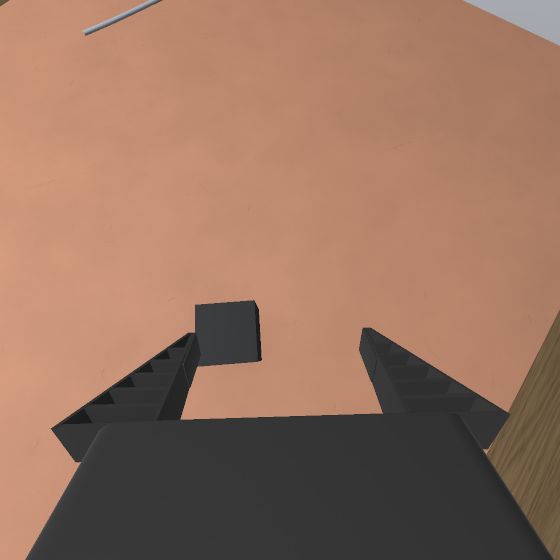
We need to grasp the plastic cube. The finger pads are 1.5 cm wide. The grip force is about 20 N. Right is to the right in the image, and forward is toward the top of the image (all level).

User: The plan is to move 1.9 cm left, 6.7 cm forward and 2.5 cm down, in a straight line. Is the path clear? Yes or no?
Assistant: Yes

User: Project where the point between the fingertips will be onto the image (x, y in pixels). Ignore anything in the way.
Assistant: (250, 238)

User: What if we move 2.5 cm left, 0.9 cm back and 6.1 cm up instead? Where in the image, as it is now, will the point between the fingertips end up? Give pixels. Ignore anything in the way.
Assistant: (189, 366)

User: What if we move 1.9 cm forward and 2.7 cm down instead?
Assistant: (280, 311)

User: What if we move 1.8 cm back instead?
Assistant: (279, 379)

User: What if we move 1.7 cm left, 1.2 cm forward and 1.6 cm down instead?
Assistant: (250, 321)

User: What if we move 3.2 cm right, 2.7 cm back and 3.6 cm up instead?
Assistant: (371, 415)

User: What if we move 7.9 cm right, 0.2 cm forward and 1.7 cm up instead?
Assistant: (457, 334)

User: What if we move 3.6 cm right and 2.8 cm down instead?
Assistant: (339, 343)
